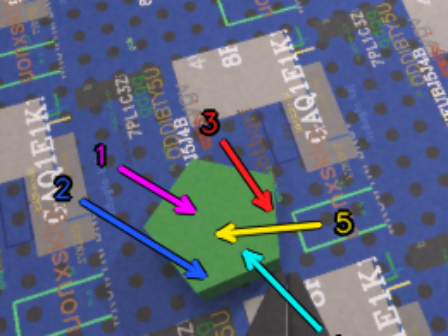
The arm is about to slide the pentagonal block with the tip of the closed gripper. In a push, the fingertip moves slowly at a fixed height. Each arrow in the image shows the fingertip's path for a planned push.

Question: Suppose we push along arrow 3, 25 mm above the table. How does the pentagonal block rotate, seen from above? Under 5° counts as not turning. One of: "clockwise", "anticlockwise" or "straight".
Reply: clockwise

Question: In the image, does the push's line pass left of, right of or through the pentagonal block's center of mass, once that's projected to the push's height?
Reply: Right of it

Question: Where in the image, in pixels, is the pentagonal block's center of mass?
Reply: (220, 227)

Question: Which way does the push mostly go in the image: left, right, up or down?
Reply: down

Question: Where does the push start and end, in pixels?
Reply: From (223, 142) to (268, 208)
